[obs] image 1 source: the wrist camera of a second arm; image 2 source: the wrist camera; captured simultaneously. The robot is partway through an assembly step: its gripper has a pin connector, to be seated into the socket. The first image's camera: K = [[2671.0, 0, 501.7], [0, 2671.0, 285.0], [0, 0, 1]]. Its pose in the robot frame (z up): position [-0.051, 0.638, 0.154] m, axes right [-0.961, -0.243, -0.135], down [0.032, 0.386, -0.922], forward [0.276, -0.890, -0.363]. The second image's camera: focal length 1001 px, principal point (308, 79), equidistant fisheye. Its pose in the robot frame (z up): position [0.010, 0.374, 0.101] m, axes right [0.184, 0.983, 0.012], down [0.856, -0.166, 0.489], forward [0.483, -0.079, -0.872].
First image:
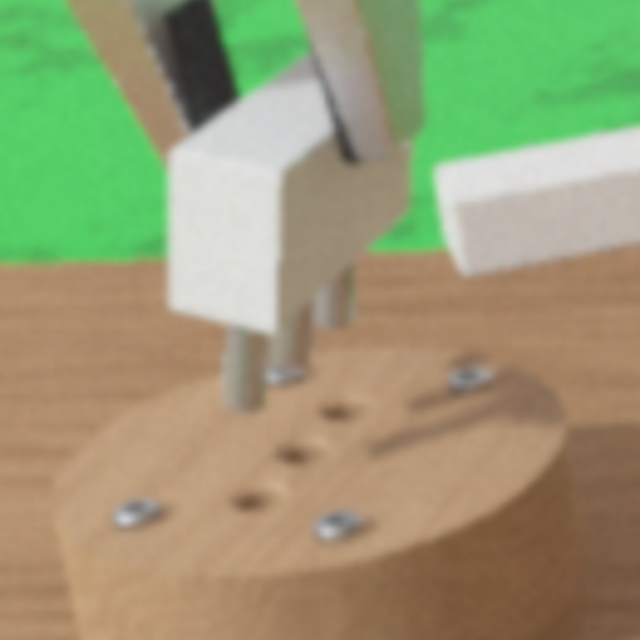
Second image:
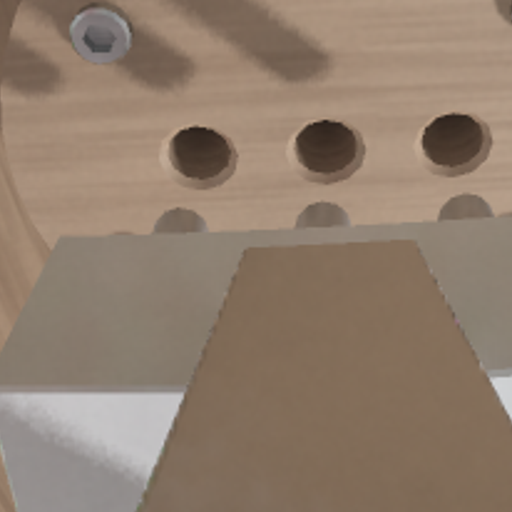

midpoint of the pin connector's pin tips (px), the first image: (290, 361)
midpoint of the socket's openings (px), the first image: (304, 450)
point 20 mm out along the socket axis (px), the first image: (276, 297)
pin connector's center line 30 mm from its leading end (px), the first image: (298, 127)
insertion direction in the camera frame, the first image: [0.13, 0.92, 0.36]
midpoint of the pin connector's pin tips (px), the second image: (323, 227)
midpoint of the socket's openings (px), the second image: (325, 151)
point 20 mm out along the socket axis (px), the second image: (332, 294)
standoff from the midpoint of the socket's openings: 11.5 mm
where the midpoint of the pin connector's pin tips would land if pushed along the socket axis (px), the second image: (320, 151)
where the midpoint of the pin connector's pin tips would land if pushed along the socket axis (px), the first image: (306, 448)
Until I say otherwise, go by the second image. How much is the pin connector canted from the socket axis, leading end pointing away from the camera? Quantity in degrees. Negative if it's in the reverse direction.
12.4
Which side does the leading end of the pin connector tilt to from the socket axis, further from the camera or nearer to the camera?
further
